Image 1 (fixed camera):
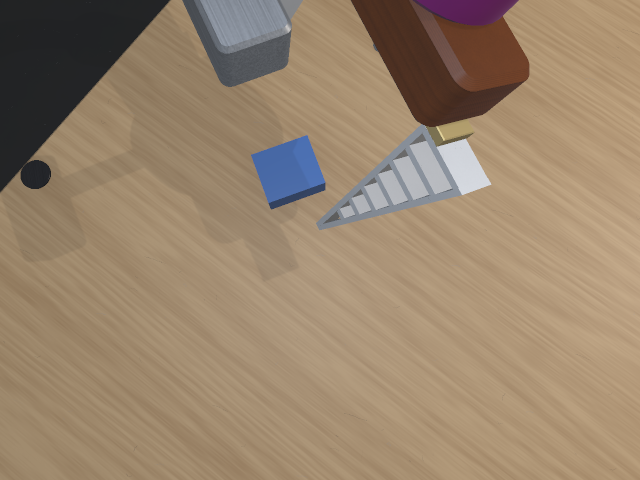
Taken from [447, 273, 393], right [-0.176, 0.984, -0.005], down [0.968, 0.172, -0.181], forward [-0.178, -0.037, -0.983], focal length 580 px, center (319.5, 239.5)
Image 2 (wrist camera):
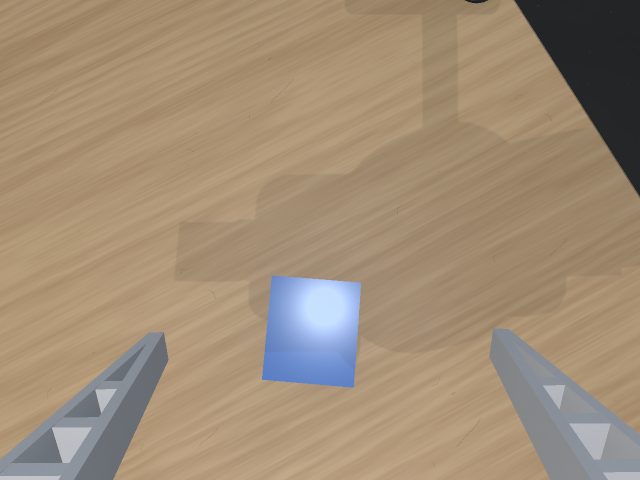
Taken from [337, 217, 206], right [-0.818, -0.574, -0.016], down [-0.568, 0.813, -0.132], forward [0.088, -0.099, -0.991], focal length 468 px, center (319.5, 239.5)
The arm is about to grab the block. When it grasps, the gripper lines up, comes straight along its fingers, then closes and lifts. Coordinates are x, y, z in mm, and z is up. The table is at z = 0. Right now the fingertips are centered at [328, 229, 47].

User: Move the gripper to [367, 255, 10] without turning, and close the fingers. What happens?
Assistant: A finger hits the block on the way in.

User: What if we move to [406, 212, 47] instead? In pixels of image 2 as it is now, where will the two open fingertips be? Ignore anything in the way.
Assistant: [20, 177] and [326, 172]
